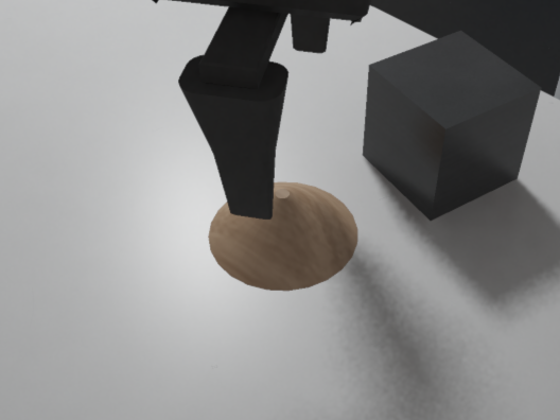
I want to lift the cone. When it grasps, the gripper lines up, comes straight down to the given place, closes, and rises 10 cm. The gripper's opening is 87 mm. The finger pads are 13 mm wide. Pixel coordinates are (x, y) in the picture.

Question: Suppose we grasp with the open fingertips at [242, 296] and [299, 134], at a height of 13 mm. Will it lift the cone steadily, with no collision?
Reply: No.
